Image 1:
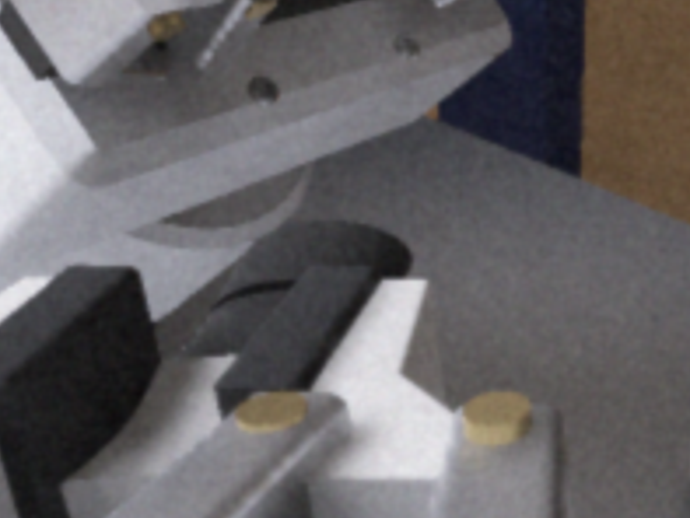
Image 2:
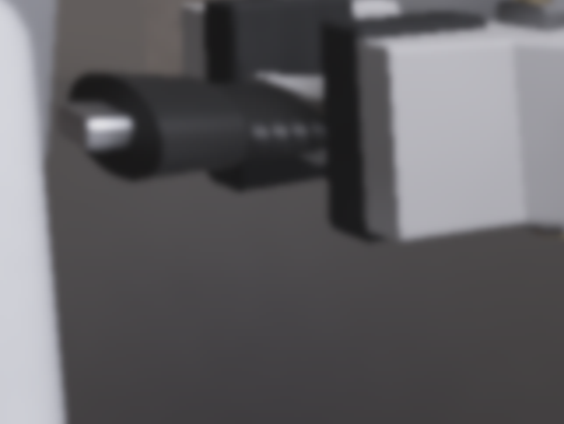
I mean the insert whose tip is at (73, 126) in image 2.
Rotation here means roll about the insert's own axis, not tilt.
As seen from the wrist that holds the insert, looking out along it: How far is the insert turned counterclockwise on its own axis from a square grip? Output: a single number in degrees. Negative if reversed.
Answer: 5
